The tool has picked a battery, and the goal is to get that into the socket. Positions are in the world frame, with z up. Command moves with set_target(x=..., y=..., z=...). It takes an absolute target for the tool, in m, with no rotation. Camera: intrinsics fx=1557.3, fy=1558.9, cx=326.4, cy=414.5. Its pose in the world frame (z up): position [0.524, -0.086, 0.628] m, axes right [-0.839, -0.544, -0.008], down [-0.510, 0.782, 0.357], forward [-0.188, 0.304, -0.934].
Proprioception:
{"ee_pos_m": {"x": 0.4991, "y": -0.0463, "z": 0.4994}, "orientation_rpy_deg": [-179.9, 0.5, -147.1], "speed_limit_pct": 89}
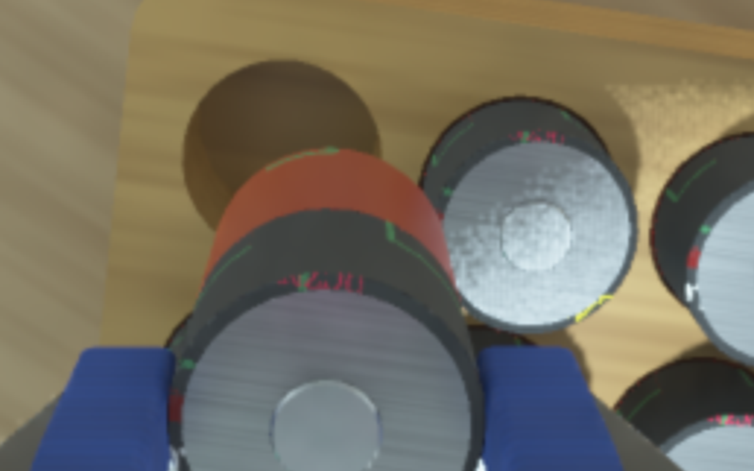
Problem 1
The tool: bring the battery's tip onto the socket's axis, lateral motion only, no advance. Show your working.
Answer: Now at {"x": 0.4991, "y": -0.0463, "z": 0.4994}
Move by {"x": 0.0070, "y": 0.0018, "z": 0.0000}
x: 0.4991 + 0.0070 = 0.5061
y: -0.0463 + 0.0018 = -0.0445
z: 0.4994 + 0.0000 = 0.4994
Answer: set_target(x=0.5061, y=-0.0445, z=0.4994)
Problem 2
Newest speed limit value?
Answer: 89%
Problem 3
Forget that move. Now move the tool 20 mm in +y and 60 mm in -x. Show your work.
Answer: Now at {"x": 0.4991, "y": -0.0463, "z": 0.4994}
Move by {"x": -0.0600, "y": 0.0200, "z": 0.0000}
x: 0.4991 - 0.0600 = 0.4391
y: -0.0463 + 0.0200 = -0.0263
z: 0.4994 + 0.0000 = 0.4994
Answer: set_target(x=0.4391, y=-0.0263, z=0.4994)
